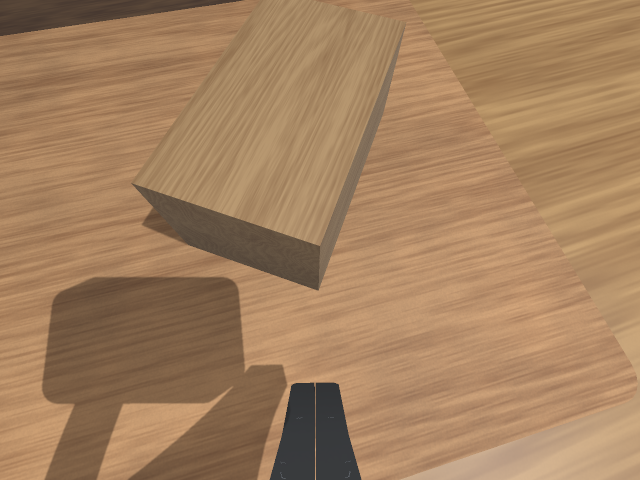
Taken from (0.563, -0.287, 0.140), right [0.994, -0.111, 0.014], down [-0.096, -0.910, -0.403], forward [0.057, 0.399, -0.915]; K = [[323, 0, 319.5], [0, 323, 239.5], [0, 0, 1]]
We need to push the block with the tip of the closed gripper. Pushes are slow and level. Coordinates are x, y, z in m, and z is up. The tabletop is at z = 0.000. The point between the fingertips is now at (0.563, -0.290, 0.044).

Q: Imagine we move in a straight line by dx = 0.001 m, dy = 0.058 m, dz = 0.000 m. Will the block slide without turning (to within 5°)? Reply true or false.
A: true

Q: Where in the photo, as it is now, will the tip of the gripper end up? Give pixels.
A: (299, 206)
